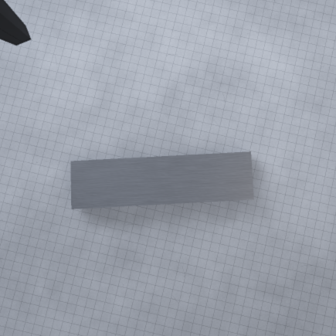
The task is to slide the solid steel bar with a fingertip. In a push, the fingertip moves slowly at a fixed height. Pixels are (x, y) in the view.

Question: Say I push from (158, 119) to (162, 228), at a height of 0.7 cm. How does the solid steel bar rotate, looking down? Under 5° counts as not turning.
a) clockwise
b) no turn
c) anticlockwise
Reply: c
